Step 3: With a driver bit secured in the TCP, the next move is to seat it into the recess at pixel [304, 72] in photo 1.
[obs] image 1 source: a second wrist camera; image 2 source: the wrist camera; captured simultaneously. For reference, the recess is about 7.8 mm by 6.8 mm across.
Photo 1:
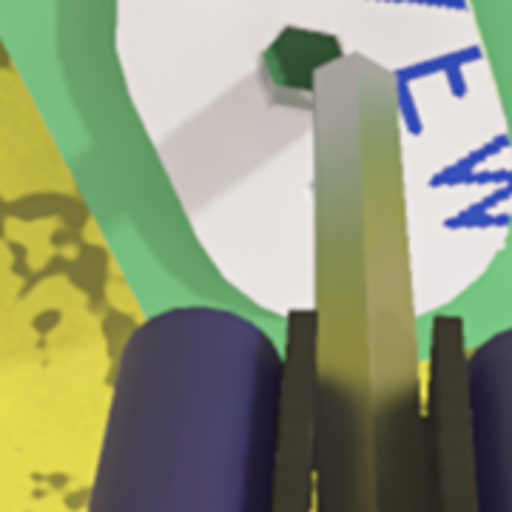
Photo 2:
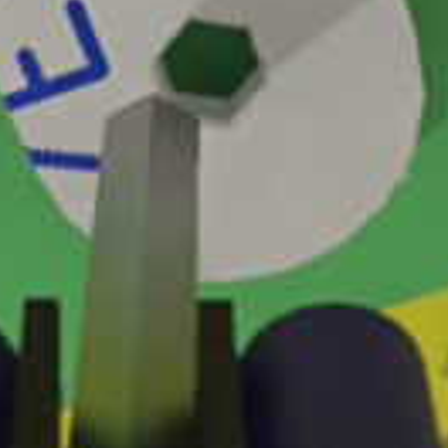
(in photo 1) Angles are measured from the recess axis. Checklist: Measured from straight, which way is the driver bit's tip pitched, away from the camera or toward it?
The tip is pitched 2° toward the camera.
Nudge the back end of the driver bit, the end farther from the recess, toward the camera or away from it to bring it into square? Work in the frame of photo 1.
Toward the camera
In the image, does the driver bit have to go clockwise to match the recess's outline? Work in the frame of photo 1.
No.
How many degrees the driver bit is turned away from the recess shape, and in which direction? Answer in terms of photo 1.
22° clockwise
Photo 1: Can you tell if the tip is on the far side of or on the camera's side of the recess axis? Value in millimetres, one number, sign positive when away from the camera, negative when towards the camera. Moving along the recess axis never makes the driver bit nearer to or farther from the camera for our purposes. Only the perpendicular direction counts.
-2
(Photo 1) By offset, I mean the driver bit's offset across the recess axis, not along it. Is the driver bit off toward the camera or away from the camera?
toward the camera
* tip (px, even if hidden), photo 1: (353, 91)
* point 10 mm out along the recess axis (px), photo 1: (301, 132)
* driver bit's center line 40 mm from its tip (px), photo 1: (367, 430)
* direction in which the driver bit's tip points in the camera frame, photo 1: [-0.05, -0.69, 0.72]
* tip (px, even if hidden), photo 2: (152, 141)
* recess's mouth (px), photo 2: (210, 73)
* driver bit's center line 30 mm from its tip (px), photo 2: (137, 365)
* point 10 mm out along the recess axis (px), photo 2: (212, 137)
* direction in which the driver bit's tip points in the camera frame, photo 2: [0.01, -0.58, 0.82]
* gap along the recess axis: 7 mm
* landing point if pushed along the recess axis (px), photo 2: (153, 98)
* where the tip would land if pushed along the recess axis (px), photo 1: (353, 51)
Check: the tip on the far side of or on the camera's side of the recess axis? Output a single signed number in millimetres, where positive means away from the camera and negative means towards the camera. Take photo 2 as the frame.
2
